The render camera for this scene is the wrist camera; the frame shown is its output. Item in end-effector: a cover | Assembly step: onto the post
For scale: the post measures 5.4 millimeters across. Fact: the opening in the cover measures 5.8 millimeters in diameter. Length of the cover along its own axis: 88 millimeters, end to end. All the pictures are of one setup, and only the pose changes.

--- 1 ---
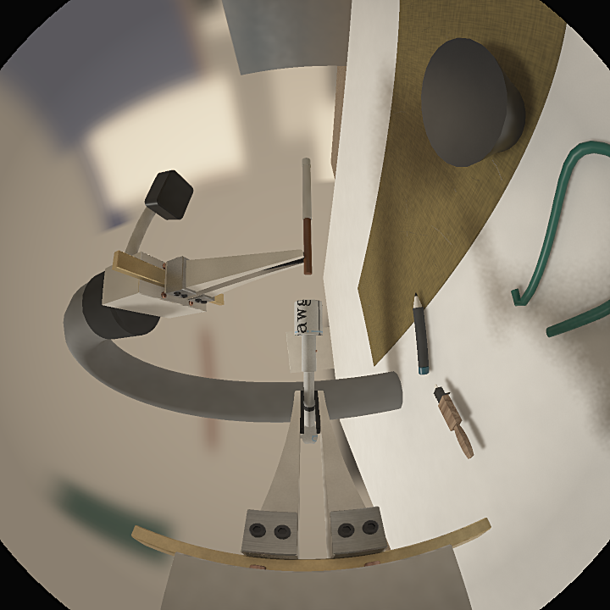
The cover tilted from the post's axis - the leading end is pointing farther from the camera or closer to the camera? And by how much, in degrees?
0°
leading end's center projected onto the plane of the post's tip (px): (307, 273)
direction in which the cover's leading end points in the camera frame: [-0.01, -0.98, 0.19]

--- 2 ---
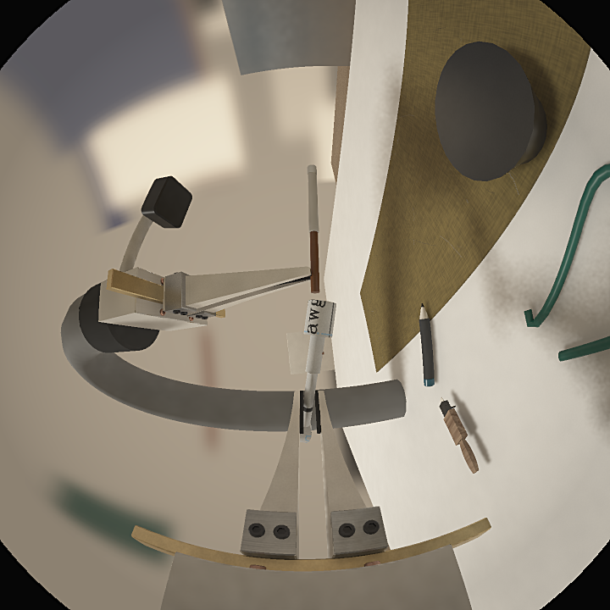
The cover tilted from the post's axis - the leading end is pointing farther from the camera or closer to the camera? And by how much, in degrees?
closer, 4°
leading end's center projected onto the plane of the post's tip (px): (322, 292)
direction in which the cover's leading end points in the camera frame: [0.14, -0.99, 0.10]

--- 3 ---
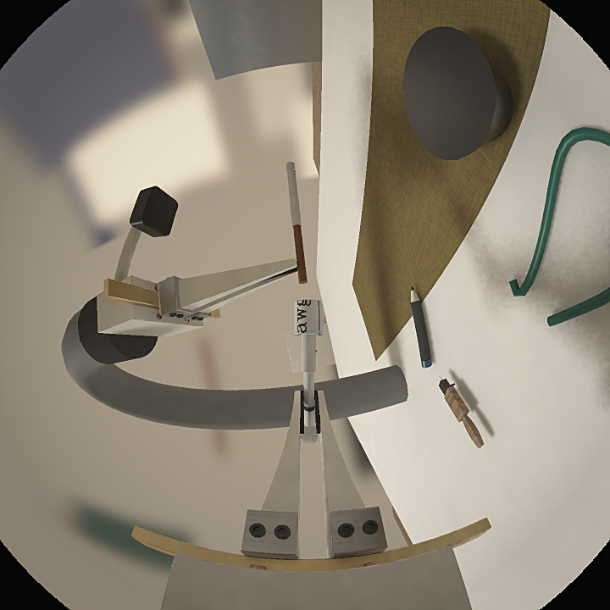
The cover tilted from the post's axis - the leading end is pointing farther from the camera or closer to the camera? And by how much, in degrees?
farther, 1°
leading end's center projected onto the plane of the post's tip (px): (306, 282)
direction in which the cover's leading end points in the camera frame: [-0.01, -0.98, 0.19]

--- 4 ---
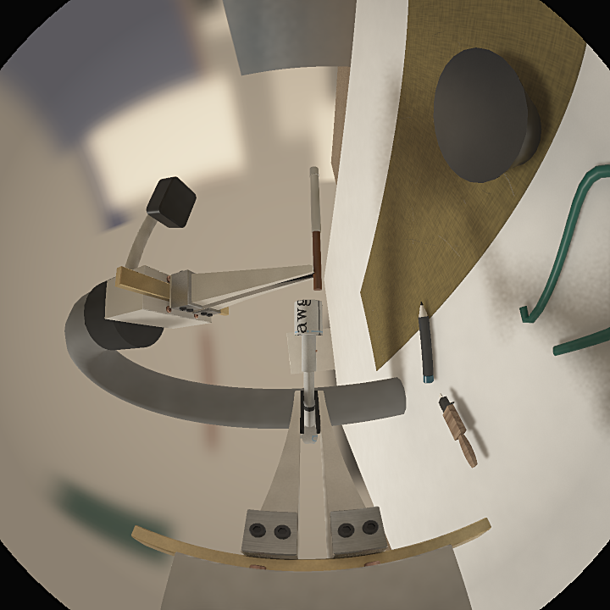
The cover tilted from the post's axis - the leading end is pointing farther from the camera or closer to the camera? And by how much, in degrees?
0°
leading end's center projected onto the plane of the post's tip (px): (308, 289)
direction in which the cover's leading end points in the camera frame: [-0.01, -0.98, 0.19]

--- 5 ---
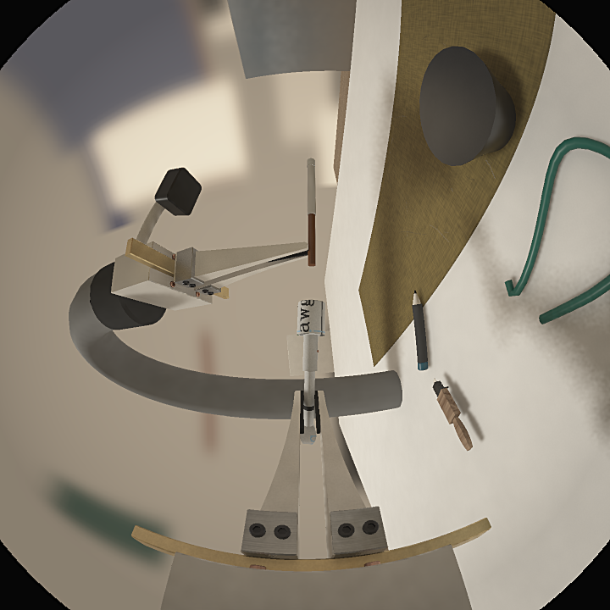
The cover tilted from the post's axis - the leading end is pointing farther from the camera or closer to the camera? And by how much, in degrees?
farther, 2°
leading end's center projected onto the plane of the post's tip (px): (311, 263)
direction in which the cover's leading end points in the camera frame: [0.03, -0.97, 0.24]

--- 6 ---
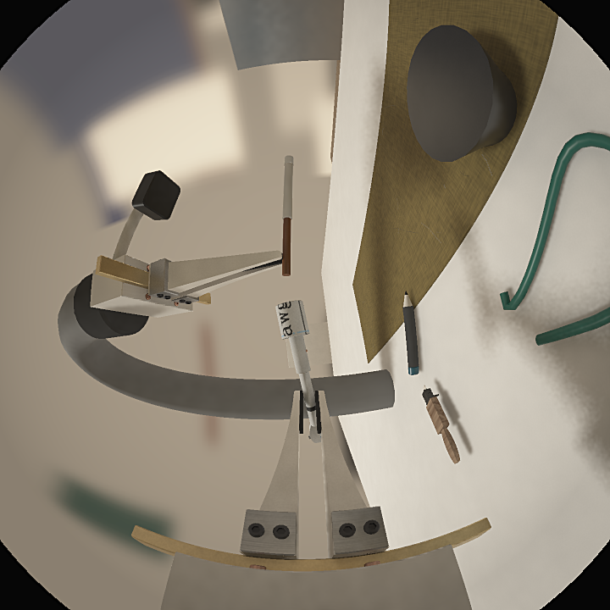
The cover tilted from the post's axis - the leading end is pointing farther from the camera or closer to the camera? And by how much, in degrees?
farther, 1°
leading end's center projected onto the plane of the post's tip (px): (289, 275)
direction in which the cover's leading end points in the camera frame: [-0.21, -0.96, 0.17]

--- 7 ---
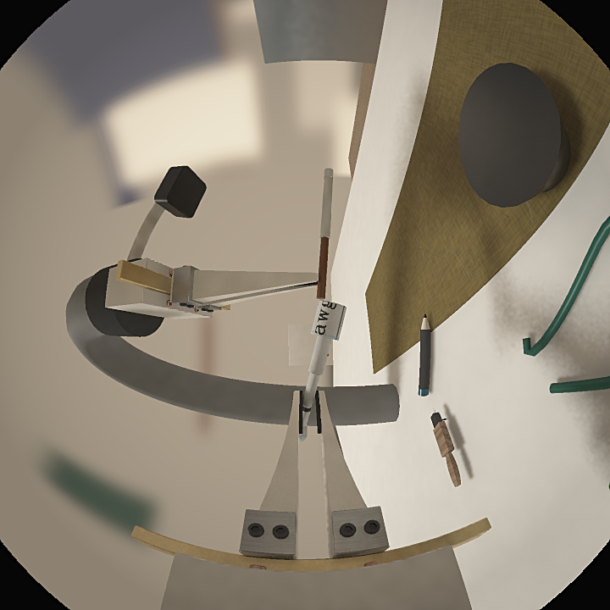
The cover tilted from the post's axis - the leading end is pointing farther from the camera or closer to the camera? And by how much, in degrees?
closer, 3°
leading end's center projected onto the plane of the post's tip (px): (333, 298)
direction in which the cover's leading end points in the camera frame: [0.25, -0.96, 0.09]
